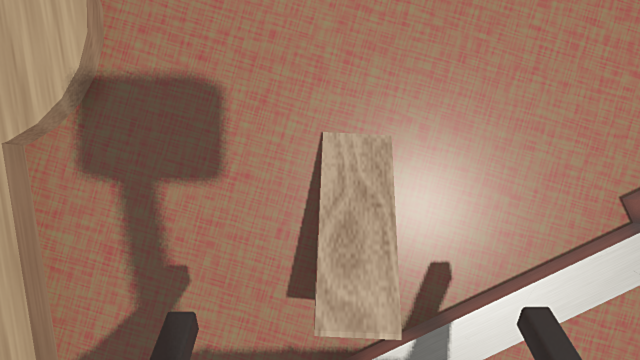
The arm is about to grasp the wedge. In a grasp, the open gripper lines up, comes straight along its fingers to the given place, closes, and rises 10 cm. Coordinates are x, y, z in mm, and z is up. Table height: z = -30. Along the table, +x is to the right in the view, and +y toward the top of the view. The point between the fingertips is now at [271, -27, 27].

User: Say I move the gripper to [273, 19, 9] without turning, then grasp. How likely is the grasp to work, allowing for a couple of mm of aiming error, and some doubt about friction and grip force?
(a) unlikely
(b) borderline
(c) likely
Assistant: a
